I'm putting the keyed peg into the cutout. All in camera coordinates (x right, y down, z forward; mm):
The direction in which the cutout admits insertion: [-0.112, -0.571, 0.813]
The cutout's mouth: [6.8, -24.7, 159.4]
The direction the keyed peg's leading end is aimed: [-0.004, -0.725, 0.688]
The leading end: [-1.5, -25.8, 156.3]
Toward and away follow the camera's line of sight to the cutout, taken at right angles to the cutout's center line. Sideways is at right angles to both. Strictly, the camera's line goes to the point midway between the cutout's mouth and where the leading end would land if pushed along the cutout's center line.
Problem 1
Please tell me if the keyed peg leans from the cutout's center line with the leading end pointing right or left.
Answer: right
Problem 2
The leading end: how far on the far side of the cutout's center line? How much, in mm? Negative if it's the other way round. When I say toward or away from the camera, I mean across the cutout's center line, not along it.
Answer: -4.7
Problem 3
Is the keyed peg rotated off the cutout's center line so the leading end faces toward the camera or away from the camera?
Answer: toward
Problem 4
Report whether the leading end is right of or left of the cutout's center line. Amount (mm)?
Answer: left, 7.5 mm
